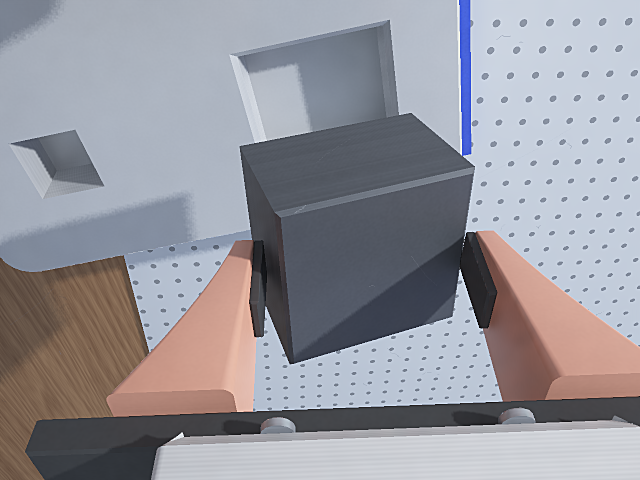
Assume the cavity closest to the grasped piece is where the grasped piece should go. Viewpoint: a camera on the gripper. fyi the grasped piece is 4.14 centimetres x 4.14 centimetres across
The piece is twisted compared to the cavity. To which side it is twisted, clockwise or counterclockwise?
Clockwise
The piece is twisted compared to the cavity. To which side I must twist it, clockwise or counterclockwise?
Counterclockwise
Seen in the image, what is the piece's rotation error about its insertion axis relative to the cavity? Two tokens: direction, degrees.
clockwise 9
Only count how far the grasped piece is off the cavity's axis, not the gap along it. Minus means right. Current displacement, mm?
3.0 mm
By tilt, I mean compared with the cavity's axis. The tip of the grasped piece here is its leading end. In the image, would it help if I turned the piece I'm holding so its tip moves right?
Yes
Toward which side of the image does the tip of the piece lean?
Left
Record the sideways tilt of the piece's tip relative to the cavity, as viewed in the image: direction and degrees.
Left, 15°
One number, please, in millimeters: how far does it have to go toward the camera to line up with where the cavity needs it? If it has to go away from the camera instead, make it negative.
+3.1 mm
